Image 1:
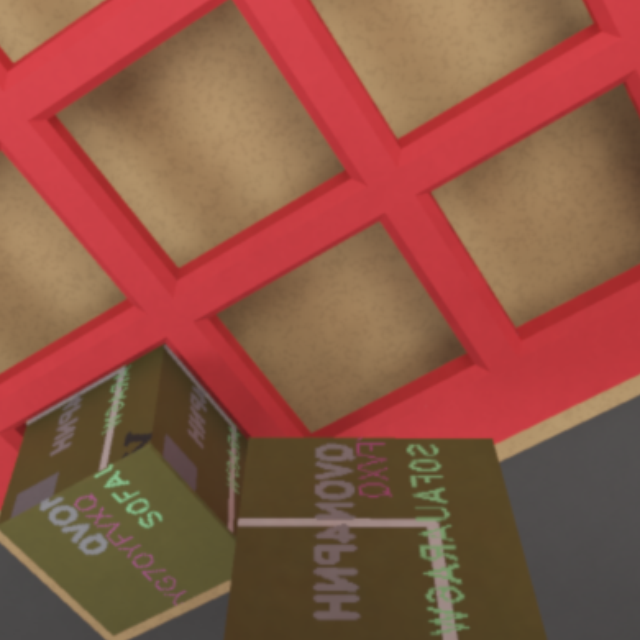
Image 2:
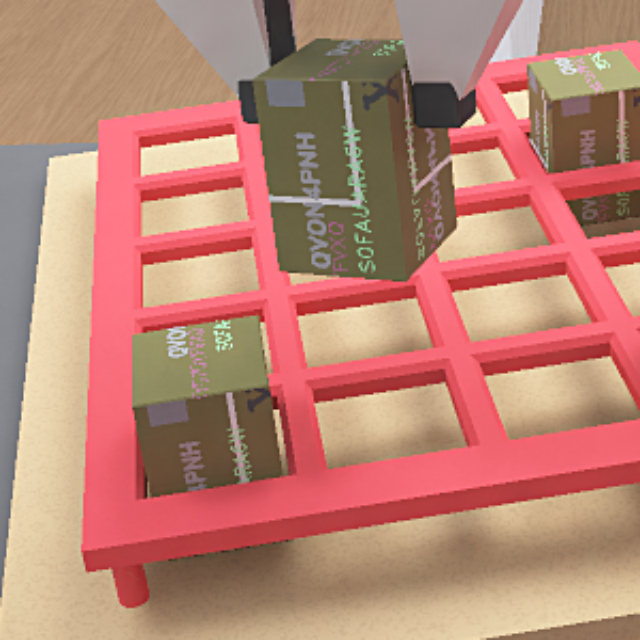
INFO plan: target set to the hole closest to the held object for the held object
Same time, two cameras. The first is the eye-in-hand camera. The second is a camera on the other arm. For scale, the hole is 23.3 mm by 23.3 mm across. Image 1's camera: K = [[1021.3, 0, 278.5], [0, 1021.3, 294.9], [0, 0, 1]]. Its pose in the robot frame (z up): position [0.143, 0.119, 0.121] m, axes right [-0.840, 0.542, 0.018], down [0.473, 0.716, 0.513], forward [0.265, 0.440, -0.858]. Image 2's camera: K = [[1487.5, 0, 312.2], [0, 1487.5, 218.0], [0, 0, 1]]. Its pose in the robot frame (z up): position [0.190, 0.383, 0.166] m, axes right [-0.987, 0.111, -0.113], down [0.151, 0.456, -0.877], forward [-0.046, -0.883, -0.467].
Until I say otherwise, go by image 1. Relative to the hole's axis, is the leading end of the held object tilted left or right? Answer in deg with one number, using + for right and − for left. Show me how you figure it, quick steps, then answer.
Leading end at [368, 534]
10 mm back along its center line: [372, 609]
If it were straight, that would be at [379, 618]
The difference has a component of 5.3 px left
At about 11.95 px/mm, that's 5.3 / 11.95 = 0.4 mm
Its rear end leans asin(0.4 / 10) = 2° that way, so its leading end points right
Answer: 2
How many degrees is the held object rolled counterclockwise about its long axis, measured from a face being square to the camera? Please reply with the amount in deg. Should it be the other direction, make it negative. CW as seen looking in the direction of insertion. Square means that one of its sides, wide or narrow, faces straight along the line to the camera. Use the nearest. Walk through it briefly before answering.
Across its leading end, its midline runs from [253, 533] to [484, 534]
Square to the camera, that would run from [253, 538] to [485, 529]
So it's rolled about 3° clockwise
Answer: -3
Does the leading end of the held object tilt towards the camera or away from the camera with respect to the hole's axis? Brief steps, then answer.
If it were straight, the held object would be seen about 44° from end-on
It's seen about 38° from end-on
Its rear end leans 44 - 38 = 6° towards the camera, so its leading end points away from the camera
Answer: away
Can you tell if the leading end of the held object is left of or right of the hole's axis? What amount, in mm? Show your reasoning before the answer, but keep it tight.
Leading end at [368, 534], hole at [344, 347]
Gap along the axis ≈ 30.9 mm
Pushed straight in, it lands at [344, 347]
Its miss has a component of 0.5 px left
Scale that way ≈ 8.46 px/mm
Offset = 0.5 / 8.46 = 0.1 mm
Answer: left, 0.1 mm
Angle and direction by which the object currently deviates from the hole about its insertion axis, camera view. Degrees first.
31° clockwise
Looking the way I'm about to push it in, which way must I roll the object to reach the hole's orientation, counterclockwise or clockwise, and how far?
Counterclockwise, 31°.
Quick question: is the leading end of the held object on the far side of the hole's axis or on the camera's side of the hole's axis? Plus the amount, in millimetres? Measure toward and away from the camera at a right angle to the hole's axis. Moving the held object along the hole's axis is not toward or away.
0.0 mm
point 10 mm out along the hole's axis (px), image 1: [351, 398]
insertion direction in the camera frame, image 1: [-0.02, -0.51, 0.86]
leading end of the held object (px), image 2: [370, 250]
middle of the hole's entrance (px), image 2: [387, 411]
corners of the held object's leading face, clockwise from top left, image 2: [279, 272], [337, 220], [457, 228], [406, 283]
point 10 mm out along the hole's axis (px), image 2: [382, 361]
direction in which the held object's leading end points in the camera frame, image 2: [0.12, 0.93, 0.36]
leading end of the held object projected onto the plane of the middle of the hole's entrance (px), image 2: [387, 411]
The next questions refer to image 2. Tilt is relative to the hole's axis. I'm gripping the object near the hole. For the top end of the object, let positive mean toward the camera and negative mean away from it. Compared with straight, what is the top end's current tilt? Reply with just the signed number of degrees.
-7
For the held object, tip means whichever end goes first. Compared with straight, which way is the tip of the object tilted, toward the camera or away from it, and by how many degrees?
Toward the camera, 7°
